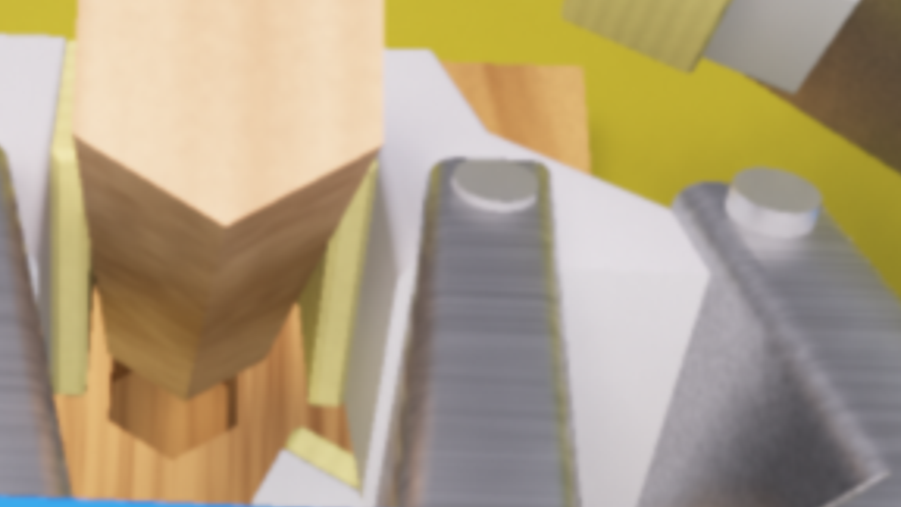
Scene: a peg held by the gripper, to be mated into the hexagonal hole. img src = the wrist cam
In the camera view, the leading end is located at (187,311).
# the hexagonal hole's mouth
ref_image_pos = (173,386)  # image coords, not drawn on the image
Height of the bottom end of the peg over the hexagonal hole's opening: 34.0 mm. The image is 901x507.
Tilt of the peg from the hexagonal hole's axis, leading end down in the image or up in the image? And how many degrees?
up, 4°
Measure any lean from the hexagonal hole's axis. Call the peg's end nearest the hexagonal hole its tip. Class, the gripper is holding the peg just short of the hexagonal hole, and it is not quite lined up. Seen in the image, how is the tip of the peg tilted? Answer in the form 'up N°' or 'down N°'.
up 4°
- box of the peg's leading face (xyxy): [107, 228, 266, 397]
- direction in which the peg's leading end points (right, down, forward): [0.01, 0.25, 0.97]
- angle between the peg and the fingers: 48°
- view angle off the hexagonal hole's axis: 12°
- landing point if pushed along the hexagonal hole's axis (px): (174,386)
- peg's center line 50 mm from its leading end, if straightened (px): (223,99)
